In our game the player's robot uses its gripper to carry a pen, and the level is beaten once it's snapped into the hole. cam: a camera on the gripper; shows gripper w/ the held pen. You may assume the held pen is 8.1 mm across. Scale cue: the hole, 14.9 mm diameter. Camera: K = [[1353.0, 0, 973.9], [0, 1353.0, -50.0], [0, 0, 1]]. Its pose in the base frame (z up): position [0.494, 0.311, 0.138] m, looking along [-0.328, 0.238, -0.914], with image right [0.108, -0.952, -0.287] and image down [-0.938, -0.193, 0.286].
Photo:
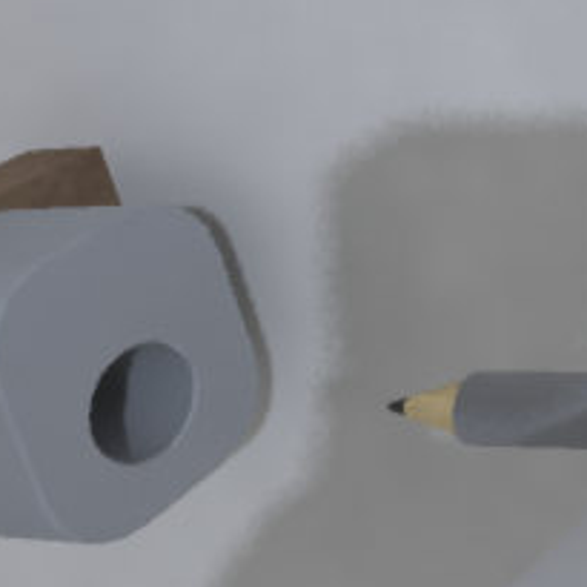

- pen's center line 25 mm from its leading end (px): (570,409)

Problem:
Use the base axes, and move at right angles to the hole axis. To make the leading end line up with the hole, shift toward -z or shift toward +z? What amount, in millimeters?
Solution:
-z, 2.2 mm
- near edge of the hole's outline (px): (93,400)
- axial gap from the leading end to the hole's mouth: 41.8 mm
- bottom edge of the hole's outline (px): (132,463)

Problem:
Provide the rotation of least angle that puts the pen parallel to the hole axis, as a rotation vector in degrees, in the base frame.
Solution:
[0, 0, 0]

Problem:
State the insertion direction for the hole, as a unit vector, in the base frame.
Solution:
[-0.29, 0.96, 0.00]

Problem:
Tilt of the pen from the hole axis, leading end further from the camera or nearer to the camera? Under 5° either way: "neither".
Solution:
neither
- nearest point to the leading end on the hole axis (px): (406,409)
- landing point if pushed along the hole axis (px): (126,399)
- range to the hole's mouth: 21.3 cm
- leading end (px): (389,406)

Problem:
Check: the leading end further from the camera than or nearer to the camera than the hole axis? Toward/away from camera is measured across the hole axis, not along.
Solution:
nearer

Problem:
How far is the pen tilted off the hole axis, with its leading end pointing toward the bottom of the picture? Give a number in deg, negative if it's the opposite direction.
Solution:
0

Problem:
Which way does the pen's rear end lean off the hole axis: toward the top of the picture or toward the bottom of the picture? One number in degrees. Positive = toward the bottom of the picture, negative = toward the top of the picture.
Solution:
0
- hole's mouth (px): (145,402)
